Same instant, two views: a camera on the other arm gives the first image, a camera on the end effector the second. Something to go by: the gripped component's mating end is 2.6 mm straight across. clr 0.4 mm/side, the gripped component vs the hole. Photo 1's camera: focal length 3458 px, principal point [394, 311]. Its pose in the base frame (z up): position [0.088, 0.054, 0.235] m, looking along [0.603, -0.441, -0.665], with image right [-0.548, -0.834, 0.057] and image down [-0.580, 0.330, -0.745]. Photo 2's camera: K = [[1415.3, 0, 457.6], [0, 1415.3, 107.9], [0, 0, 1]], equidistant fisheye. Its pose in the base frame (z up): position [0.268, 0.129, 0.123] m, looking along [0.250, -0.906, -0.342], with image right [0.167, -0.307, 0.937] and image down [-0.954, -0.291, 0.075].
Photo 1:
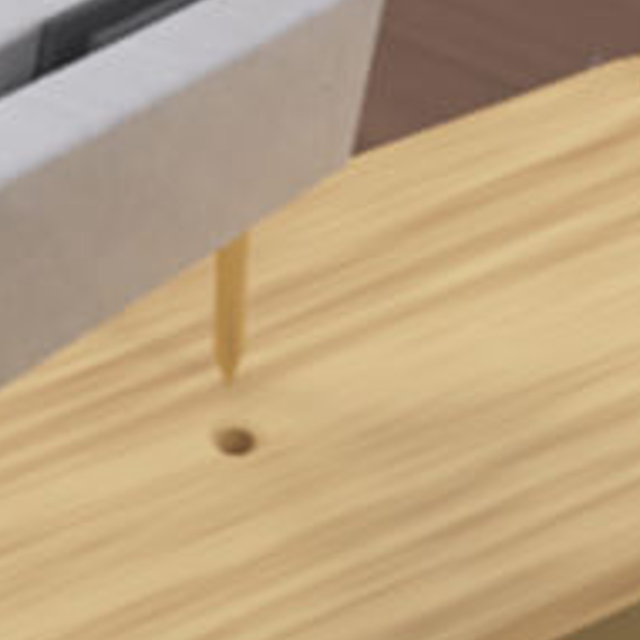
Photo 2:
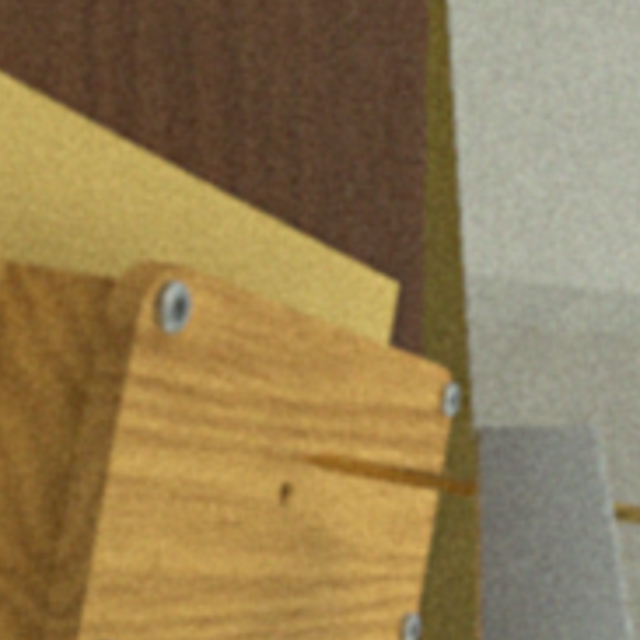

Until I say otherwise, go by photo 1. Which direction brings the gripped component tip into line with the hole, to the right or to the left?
Right

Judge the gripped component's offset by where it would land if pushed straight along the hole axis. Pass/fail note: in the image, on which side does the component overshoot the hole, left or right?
Left

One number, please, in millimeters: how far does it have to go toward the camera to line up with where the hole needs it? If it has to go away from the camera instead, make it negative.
+6.2 mm

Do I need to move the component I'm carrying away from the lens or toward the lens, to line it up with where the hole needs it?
I need to move it toward the lens.

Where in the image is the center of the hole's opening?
[235, 437]

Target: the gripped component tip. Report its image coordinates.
[227, 384]

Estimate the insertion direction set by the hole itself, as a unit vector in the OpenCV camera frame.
[-0.06, 0.74, 0.66]

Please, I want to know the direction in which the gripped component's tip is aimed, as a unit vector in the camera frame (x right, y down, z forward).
[-0.05, 0.74, 0.67]

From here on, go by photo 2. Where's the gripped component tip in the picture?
[301, 457]

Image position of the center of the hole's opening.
[286, 493]

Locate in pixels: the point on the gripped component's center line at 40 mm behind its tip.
[567, 504]

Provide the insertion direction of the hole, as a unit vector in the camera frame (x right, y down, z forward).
[-0.94, -0.08, 0.34]

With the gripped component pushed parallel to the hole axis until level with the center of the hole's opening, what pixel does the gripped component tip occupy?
[301, 456]

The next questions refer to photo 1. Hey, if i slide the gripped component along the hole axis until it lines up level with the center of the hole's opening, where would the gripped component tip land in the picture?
[227, 385]

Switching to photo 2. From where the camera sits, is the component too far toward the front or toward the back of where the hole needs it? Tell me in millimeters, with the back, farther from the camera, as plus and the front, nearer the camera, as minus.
+2.5 mm
